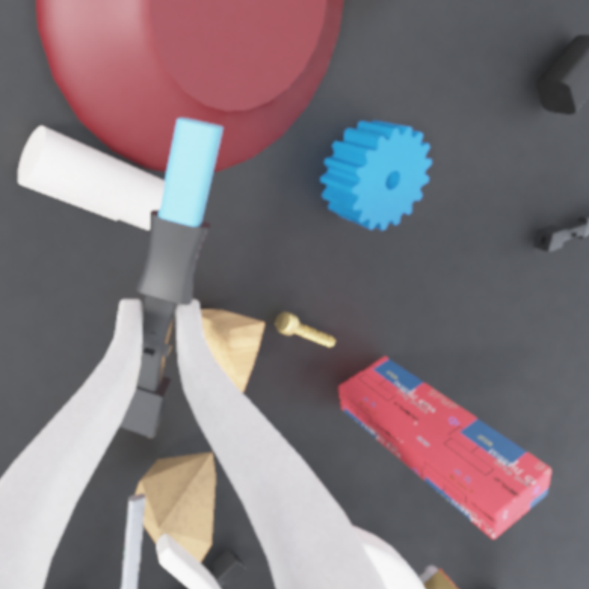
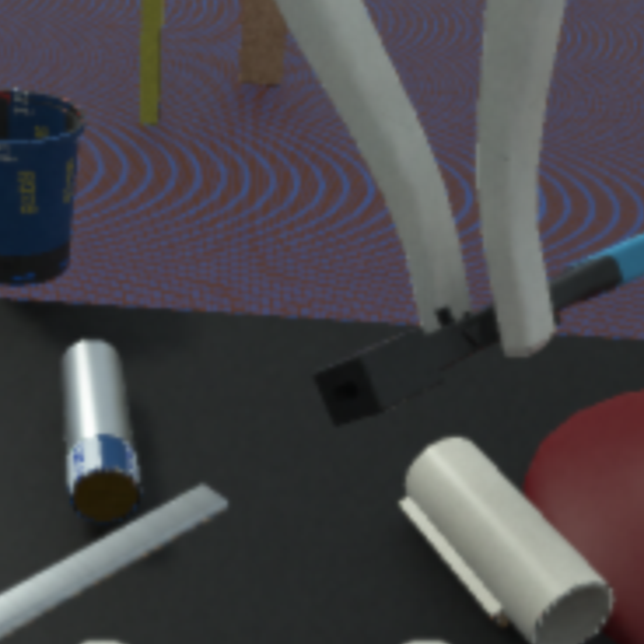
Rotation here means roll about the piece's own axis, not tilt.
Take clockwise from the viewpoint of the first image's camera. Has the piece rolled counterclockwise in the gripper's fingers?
No

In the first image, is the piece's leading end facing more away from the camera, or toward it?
Away

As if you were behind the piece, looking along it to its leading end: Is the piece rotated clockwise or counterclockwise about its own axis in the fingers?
Clockwise

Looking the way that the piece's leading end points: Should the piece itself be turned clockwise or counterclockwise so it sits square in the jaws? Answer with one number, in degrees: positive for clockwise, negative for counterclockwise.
-15
